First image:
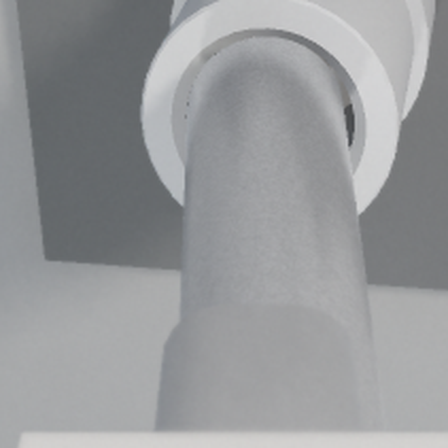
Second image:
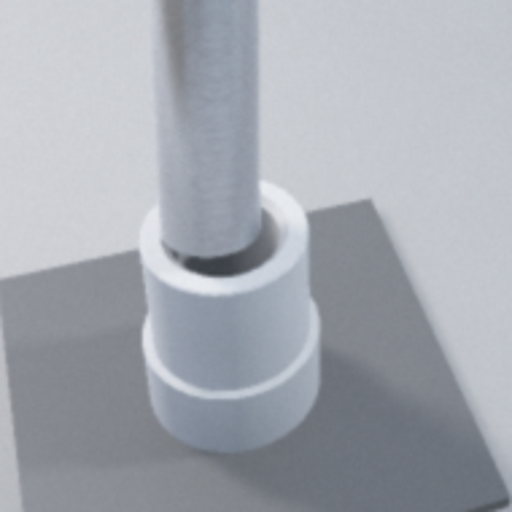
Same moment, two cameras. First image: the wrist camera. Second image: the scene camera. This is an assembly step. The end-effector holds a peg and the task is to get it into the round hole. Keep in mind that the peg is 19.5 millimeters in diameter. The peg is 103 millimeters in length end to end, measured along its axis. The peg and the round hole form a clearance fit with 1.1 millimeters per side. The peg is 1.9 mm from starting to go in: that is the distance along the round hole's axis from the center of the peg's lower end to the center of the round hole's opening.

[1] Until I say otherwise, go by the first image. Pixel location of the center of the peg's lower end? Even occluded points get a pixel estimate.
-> (265, 113)
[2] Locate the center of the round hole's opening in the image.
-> (267, 127)
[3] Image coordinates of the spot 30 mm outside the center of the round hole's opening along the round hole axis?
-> (228, 236)
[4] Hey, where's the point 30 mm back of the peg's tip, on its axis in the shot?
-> (271, 241)
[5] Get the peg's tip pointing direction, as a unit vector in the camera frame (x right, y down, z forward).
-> [-0.02, -0.70, 0.71]
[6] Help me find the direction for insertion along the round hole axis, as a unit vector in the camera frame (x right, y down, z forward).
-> [0.15, -0.64, 0.75]
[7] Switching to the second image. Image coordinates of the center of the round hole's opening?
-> (224, 231)
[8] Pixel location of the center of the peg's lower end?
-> (210, 227)
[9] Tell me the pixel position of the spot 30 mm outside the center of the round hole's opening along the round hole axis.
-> (216, 115)
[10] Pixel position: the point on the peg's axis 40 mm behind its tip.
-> (205, 45)
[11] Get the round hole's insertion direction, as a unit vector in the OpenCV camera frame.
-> [-0.07, 0.80, 0.60]
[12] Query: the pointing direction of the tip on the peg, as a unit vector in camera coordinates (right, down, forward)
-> [-0.07, 0.89, 0.44]
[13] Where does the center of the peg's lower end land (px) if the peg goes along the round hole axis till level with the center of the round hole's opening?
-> (211, 234)
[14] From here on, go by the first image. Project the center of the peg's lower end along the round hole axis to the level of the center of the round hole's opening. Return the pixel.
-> (267, 107)
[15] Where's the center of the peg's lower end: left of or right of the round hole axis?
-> left
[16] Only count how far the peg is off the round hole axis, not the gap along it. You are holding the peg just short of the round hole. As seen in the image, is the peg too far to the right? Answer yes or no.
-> No
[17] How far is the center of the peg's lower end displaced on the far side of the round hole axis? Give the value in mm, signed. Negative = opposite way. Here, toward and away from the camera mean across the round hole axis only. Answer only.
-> -2.5
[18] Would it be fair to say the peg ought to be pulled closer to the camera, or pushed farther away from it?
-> pushed
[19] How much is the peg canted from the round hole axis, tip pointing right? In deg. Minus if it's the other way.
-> -11
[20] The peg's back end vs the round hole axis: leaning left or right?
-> right
